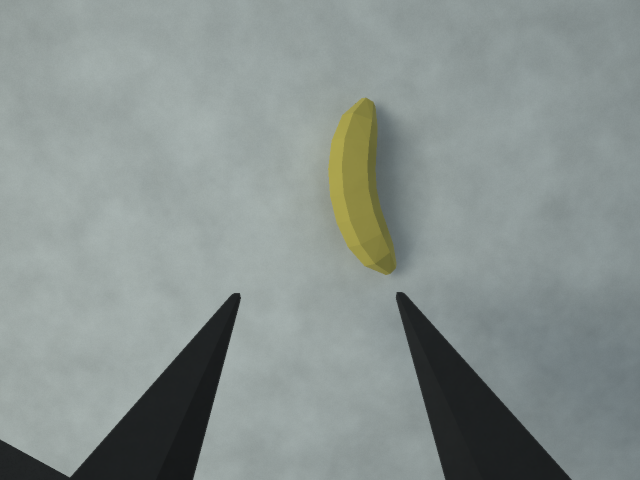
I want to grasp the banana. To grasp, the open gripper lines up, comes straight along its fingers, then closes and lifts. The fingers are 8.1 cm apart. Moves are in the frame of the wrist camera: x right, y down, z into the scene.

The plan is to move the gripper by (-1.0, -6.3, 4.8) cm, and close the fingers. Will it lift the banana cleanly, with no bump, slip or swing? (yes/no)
no

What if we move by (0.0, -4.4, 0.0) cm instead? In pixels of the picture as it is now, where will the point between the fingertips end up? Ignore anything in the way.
(318, 211)

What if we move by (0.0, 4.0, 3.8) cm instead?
(318, 345)

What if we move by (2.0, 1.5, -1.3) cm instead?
(360, 332)

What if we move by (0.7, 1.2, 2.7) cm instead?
(330, 306)
